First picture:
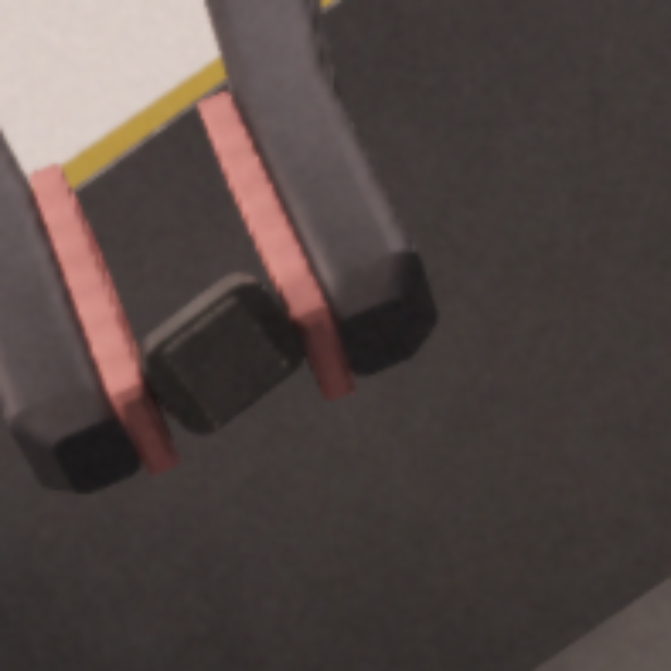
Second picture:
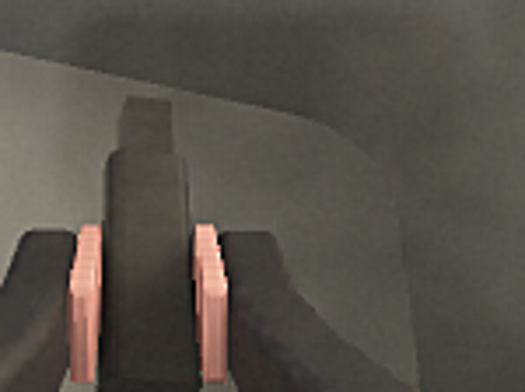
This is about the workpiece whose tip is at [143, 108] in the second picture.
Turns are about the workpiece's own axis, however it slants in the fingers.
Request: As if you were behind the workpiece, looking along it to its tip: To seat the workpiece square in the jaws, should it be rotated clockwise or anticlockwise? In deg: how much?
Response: 14° anticlockwise

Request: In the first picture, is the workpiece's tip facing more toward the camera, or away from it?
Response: Toward
